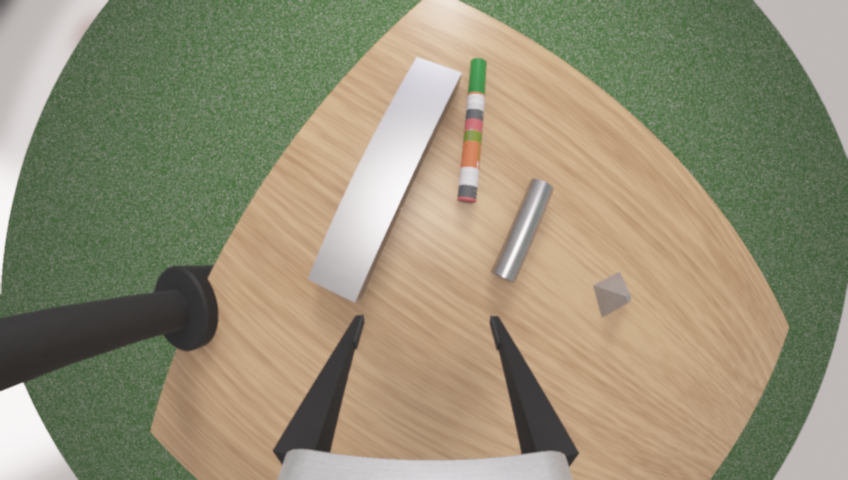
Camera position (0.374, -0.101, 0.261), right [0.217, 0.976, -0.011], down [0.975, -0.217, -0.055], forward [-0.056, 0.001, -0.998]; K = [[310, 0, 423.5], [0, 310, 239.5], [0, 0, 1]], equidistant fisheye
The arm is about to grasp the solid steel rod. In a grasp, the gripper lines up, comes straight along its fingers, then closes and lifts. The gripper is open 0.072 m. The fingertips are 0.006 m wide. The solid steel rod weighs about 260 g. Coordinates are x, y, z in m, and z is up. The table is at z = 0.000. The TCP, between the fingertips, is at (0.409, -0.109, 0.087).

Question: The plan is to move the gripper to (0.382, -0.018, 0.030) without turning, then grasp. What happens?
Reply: The fingers miss it, and close on air.

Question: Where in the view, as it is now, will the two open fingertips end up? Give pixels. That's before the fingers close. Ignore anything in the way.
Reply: (490, 242) and (575, 242)

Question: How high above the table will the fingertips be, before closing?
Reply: 0.030 m

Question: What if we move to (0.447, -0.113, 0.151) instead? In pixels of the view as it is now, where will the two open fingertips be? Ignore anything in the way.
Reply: (349, 436) and (525, 435)

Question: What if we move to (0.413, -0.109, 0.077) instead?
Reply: (369, 321) and (487, 322)
